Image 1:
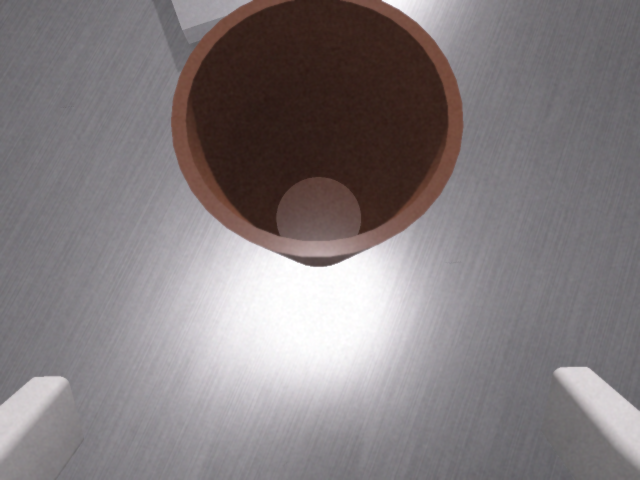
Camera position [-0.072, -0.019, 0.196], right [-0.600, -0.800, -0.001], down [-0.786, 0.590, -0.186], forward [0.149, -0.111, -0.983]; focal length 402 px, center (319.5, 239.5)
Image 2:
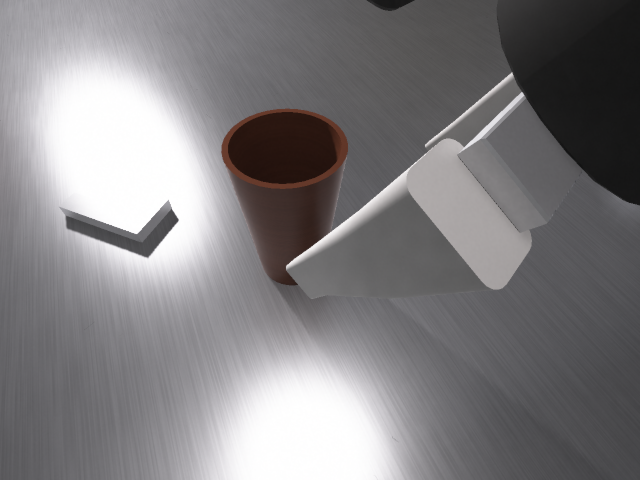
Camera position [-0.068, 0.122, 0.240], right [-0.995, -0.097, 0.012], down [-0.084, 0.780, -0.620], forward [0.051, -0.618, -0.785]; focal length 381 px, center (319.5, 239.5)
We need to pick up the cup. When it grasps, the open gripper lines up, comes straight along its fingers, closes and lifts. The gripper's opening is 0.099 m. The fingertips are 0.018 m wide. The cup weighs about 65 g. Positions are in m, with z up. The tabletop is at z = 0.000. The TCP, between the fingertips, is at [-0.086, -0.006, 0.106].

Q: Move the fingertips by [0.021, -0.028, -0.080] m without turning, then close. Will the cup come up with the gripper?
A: No

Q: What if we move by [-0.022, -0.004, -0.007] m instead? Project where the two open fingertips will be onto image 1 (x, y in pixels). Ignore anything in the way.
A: [162, 478] and [609, 470]

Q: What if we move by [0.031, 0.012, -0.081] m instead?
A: [129, 322] and [367, 318]

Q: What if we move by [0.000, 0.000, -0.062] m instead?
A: [178, 371] and [452, 366]

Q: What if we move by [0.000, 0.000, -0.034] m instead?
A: [145, 384] and [483, 378]
